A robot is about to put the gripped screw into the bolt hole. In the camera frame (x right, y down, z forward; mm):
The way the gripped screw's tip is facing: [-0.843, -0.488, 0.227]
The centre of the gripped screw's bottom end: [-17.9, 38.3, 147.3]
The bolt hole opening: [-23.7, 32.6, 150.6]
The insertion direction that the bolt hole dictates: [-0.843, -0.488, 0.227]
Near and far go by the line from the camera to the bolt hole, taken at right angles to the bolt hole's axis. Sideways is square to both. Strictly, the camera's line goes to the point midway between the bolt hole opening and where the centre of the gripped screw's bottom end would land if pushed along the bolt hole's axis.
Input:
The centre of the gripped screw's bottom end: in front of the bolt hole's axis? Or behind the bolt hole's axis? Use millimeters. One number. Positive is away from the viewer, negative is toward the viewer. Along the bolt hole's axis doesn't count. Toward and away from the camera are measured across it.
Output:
-0.8
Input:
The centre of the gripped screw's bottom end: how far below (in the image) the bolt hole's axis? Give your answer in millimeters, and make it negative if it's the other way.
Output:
+2.2
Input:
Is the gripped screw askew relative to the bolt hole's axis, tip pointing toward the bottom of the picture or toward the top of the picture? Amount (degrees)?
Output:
0 degrees
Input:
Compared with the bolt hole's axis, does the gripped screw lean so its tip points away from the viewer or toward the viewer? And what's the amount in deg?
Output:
0 degrees
